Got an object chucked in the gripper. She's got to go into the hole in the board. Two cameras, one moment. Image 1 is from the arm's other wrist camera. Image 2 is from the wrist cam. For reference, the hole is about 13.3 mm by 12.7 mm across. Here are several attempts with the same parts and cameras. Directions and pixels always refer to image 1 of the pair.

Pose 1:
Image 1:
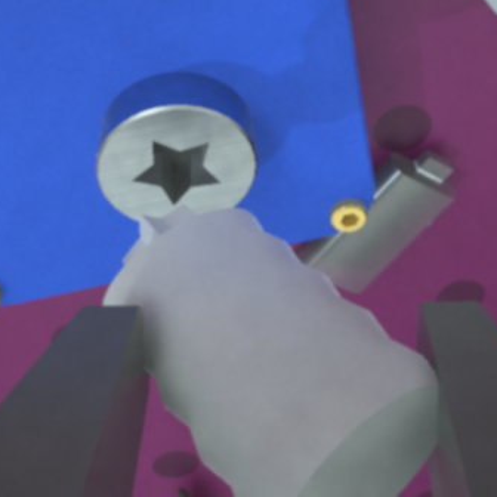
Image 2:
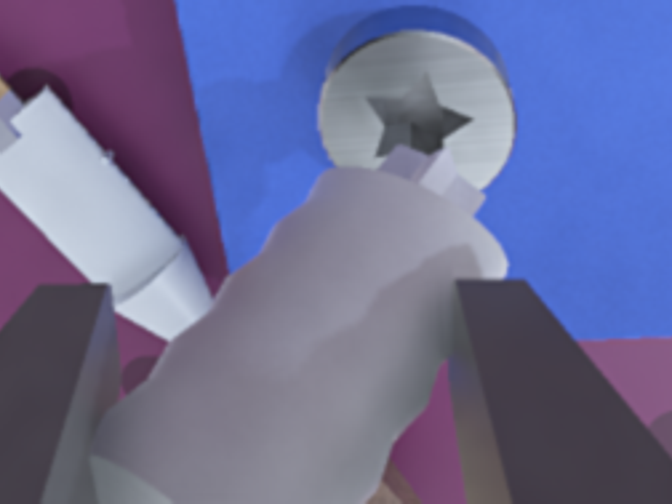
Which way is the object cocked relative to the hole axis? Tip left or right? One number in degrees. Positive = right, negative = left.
-27
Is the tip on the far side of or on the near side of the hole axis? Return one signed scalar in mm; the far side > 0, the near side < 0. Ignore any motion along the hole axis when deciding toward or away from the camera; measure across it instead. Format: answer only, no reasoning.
0.6
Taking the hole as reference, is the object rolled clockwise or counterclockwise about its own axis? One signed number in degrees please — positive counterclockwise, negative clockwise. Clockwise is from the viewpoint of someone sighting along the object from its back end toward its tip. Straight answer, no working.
-4

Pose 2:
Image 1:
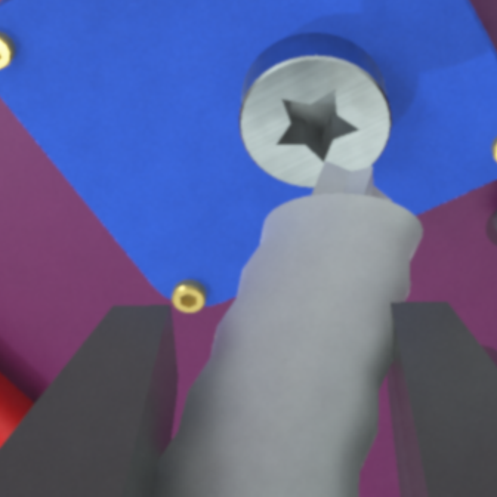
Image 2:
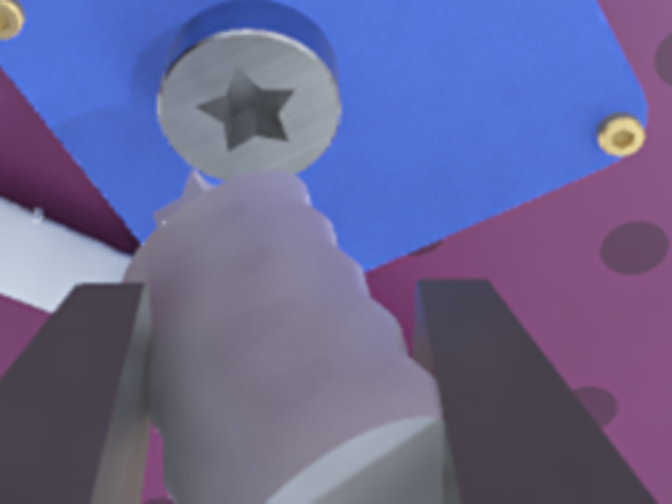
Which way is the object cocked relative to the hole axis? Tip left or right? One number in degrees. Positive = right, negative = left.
20
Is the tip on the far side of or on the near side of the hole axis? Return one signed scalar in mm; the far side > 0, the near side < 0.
-0.7
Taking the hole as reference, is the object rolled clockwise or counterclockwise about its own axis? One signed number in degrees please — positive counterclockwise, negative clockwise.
-3

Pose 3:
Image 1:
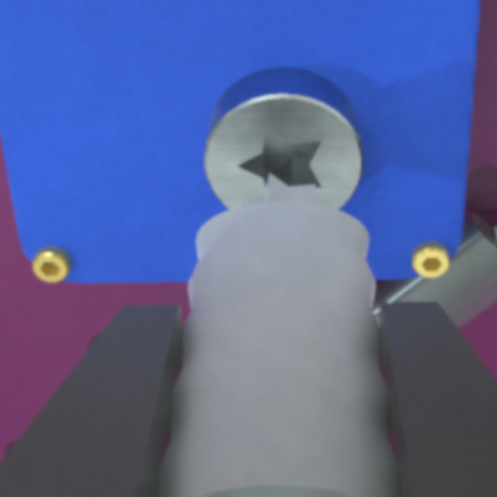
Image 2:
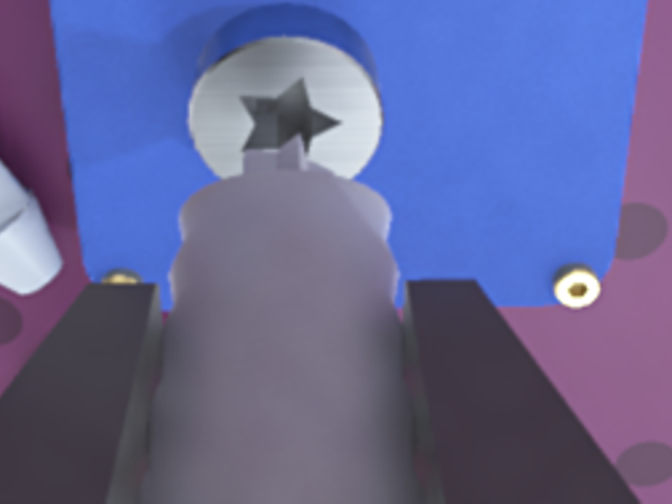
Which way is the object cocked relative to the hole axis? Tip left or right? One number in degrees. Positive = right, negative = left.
0
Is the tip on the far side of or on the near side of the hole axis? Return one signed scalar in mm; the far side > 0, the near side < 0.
0.0
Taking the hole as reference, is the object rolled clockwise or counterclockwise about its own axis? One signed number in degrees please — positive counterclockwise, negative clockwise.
0

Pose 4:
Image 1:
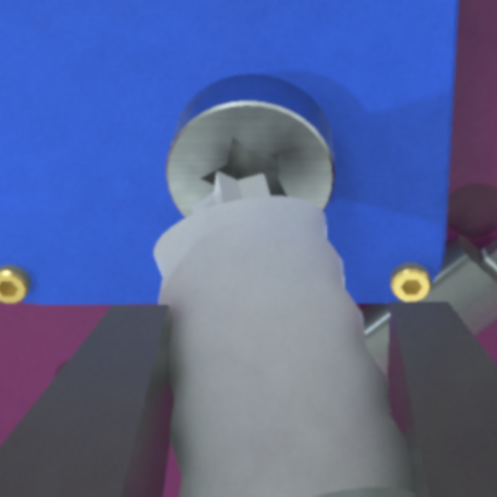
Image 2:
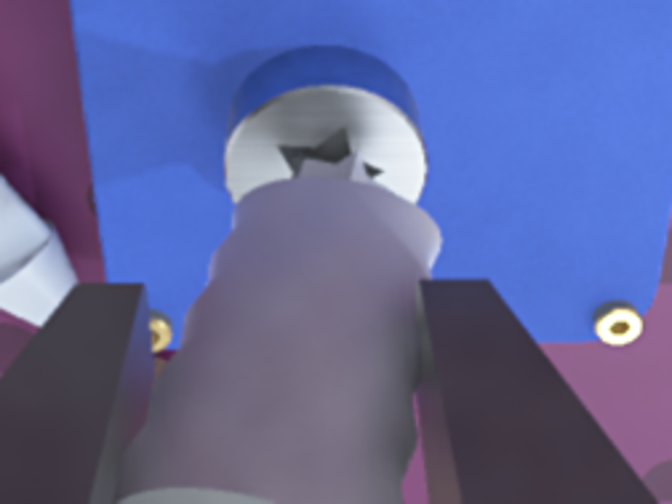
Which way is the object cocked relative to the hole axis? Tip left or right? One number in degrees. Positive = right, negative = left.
-14
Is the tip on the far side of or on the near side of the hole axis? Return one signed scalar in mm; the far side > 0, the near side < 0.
1.1
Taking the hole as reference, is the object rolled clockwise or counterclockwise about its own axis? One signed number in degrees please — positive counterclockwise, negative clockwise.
3
